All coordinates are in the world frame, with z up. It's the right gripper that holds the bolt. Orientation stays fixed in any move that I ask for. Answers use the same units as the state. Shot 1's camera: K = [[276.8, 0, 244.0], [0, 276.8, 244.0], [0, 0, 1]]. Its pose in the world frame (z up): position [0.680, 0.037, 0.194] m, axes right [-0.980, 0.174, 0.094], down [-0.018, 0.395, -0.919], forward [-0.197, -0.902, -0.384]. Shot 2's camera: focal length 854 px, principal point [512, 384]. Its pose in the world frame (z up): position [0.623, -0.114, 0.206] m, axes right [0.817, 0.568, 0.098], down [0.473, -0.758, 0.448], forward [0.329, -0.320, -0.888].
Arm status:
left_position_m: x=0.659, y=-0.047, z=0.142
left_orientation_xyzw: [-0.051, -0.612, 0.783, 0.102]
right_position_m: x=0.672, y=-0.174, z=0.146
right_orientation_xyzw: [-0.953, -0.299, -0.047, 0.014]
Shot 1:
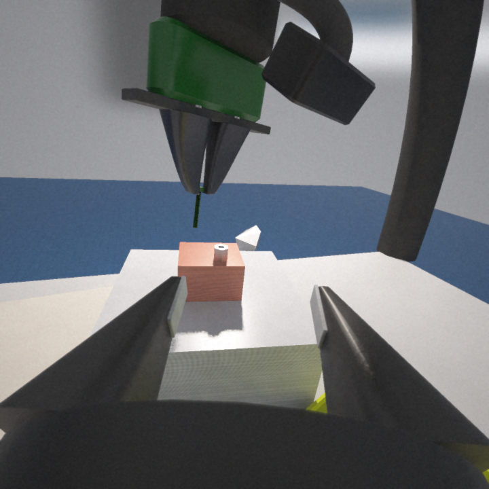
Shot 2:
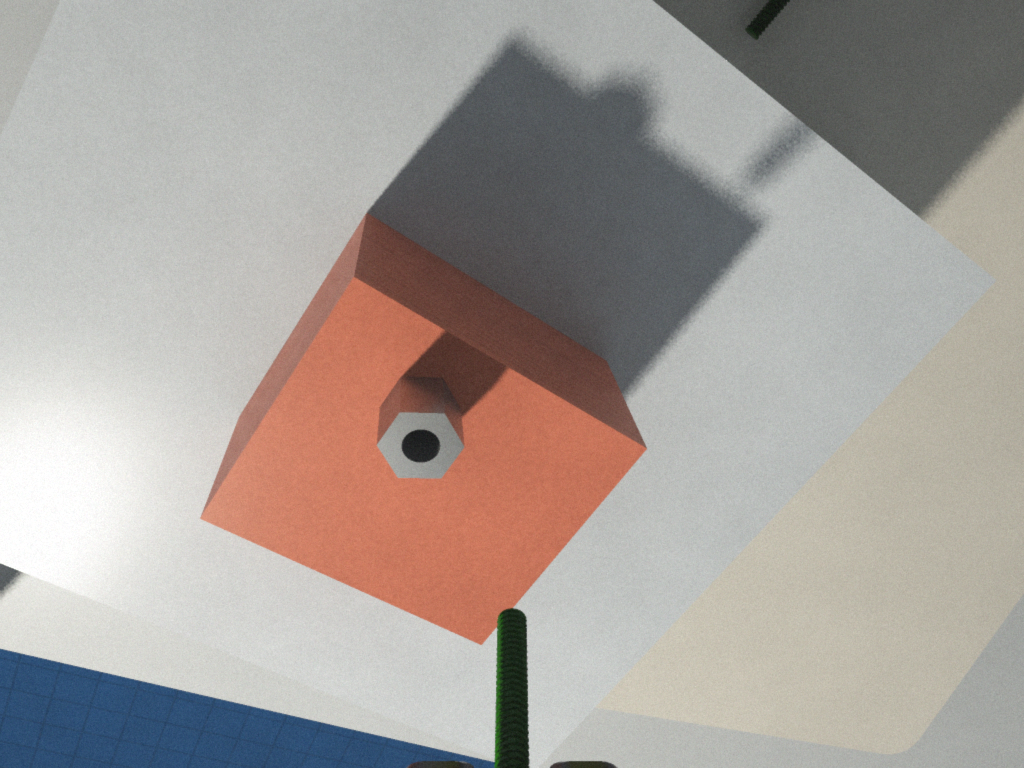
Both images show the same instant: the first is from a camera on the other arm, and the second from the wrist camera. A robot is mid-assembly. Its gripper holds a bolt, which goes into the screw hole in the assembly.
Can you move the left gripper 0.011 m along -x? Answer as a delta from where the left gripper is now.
x=-0.011, y=0.000, z=0.000
